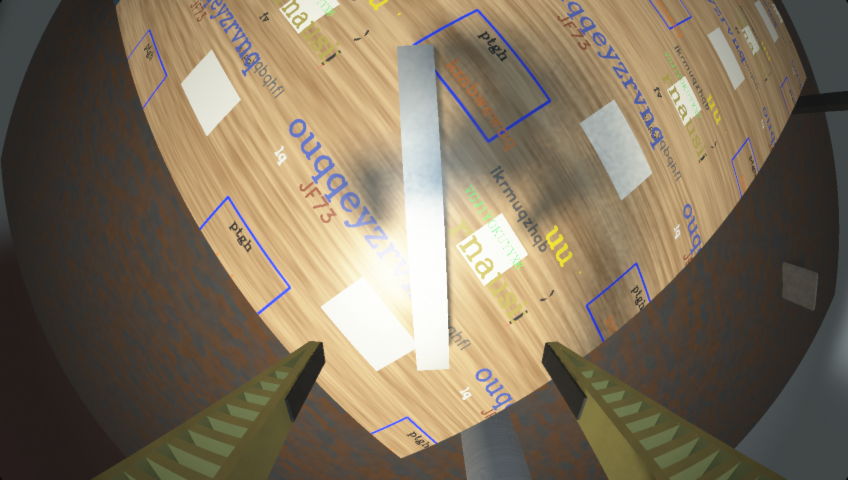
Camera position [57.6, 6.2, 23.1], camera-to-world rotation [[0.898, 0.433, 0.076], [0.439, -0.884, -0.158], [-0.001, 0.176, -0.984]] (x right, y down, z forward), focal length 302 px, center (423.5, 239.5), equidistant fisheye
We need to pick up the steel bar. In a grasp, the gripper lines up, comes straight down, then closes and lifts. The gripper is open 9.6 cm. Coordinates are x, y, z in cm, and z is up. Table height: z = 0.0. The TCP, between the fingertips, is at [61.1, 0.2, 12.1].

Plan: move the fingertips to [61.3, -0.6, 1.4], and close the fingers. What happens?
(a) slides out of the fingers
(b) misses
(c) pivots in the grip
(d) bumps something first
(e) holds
c
